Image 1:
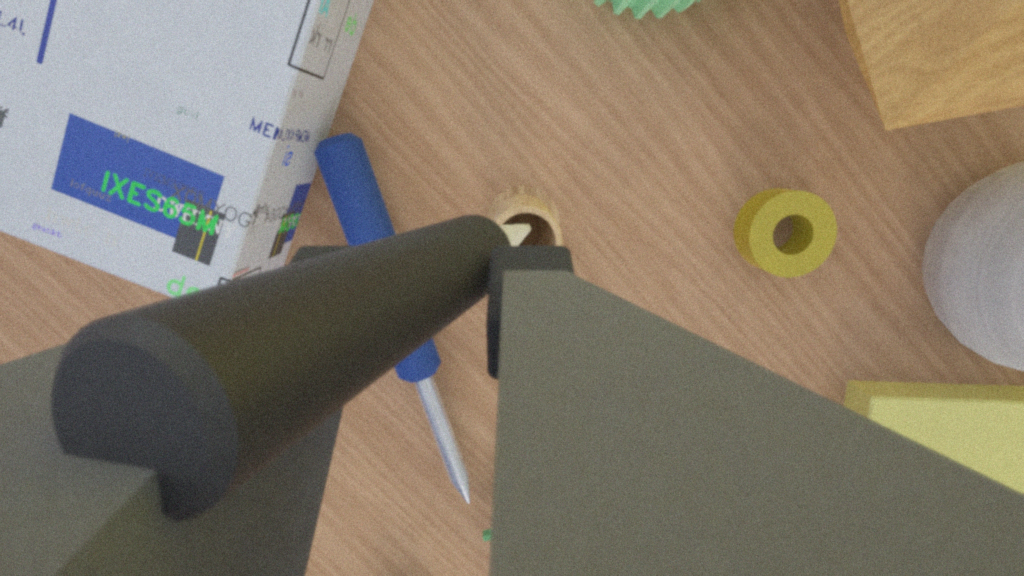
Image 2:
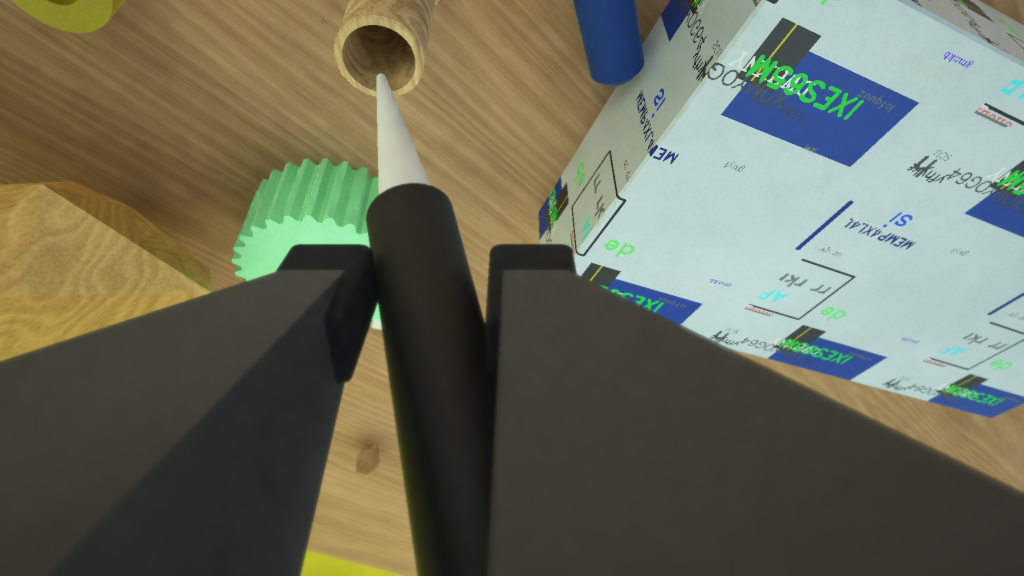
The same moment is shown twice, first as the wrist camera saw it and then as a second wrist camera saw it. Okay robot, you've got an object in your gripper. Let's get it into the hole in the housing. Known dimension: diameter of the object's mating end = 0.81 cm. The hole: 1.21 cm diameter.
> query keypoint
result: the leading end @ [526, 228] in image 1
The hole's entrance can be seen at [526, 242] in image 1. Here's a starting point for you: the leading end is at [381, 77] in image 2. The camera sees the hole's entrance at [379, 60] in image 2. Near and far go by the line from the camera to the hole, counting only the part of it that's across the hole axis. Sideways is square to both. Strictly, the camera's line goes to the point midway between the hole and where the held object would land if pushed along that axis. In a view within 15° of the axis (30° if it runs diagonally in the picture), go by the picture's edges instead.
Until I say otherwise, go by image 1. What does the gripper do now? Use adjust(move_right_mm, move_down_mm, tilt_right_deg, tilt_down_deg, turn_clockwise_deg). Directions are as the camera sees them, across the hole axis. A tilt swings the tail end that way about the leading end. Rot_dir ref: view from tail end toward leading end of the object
adjust(-0.1, 2.9, 14, 0, 0)
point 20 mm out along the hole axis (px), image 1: [528, 259]
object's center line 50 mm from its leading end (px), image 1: [434, 274]
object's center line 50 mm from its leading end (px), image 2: [428, 303]
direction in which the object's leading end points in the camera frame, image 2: [-0.25, -0.75, 0.61]
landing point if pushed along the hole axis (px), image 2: [381, 75]
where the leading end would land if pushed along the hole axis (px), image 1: [526, 227]
